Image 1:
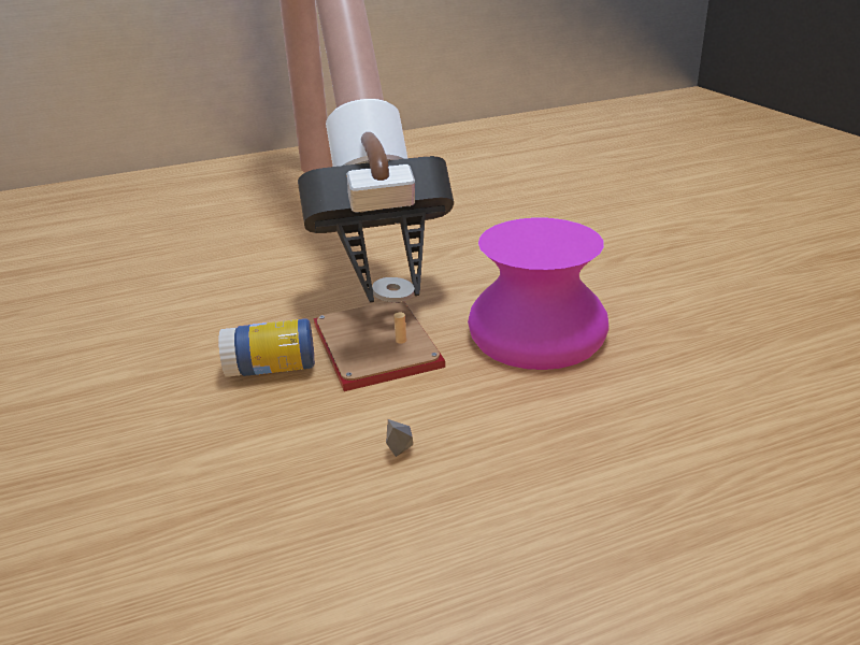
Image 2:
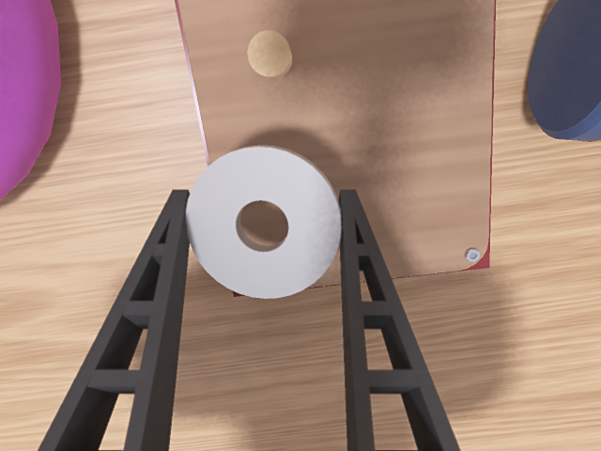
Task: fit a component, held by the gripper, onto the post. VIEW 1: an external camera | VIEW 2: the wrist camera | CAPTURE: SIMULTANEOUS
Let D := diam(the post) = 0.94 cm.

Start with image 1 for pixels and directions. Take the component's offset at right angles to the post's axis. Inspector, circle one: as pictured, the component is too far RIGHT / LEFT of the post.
Left

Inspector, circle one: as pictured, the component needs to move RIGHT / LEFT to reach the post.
Right

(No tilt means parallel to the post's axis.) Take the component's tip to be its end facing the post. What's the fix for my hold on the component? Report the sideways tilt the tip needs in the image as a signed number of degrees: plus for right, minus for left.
6°

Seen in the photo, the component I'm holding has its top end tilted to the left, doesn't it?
No

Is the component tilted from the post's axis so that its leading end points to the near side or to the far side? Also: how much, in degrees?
far side, 2°

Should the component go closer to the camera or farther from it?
Closer

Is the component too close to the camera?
No.
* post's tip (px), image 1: (399, 315)
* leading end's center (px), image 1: (393, 291)
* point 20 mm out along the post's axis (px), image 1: (397, 294)
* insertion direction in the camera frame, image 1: [0.04, 0.86, 0.51]
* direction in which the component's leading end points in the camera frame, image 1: [-0.07, 0.84, 0.53]
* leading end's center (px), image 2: (265, 221)
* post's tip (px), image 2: (269, 53)
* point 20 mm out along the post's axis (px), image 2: (261, 46)
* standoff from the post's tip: 2.3 mm
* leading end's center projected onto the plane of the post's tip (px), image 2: (266, 218)
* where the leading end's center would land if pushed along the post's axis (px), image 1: (393, 294)

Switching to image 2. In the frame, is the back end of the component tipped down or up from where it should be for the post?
up

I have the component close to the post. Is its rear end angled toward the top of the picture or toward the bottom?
Top
